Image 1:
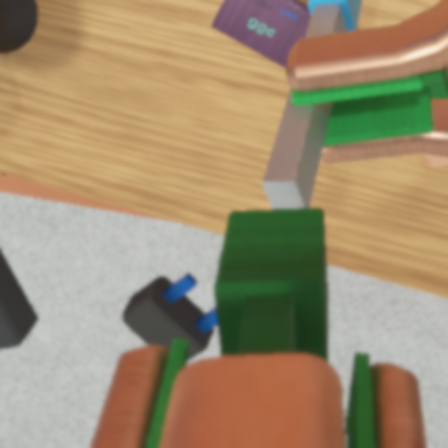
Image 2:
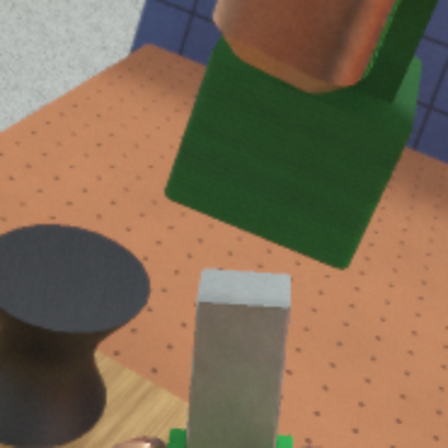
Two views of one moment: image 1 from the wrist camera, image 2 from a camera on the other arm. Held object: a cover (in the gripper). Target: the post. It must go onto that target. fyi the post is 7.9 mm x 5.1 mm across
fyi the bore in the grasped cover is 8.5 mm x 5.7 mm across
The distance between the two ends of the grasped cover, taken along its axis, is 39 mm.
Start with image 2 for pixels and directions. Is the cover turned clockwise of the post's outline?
Yes.
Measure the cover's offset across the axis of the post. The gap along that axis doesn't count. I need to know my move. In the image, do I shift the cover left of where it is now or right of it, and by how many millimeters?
Left of it, 1.4 mm
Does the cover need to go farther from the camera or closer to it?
Farther from the camera, by 2.0 mm.
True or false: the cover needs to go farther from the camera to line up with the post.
True
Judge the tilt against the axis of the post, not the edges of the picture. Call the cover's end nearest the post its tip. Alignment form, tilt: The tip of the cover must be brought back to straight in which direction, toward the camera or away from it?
The tip must be brought back 13° toward the camera.
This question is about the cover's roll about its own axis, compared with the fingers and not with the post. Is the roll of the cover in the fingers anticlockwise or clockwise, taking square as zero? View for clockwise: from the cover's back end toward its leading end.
anticlockwise
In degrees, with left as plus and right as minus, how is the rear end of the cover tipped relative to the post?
-13°
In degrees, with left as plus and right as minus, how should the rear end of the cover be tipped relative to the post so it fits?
+13°
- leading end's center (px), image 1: [279, 256]
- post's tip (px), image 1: [285, 199]
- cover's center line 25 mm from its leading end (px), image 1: [263, 431]
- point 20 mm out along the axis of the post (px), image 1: [250, 334]
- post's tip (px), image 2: [245, 287]
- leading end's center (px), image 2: [271, 189]
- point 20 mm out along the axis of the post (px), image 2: [265, 65]
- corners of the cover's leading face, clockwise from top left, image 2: [207, 115], [367, 180], [346, 276], [159, 199]
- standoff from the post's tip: 10.2 mm
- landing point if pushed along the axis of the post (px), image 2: [260, 302]
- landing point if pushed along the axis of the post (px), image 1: [295, 193]
